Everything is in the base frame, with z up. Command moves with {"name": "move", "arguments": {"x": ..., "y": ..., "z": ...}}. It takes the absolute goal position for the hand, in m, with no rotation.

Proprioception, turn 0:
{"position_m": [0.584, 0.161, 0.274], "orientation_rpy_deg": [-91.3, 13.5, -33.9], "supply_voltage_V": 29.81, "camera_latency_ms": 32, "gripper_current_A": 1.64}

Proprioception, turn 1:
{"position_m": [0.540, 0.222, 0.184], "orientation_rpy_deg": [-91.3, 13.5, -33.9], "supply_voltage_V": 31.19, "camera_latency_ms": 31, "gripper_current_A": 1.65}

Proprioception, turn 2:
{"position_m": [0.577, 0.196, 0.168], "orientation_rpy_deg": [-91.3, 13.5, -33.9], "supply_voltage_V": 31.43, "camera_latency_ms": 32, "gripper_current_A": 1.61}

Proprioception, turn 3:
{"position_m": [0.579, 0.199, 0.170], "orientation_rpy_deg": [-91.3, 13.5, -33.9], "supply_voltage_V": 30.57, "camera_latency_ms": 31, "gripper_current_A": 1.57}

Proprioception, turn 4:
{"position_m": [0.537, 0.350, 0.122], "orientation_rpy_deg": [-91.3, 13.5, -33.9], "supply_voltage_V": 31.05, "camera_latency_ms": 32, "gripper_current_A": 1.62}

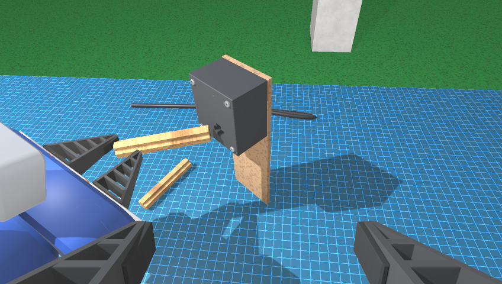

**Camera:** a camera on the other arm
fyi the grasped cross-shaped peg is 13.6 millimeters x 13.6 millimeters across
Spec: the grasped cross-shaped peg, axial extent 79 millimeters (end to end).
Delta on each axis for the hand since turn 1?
[-0.003, 0.128, -0.062]

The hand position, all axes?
[0.537, 0.350, 0.122]
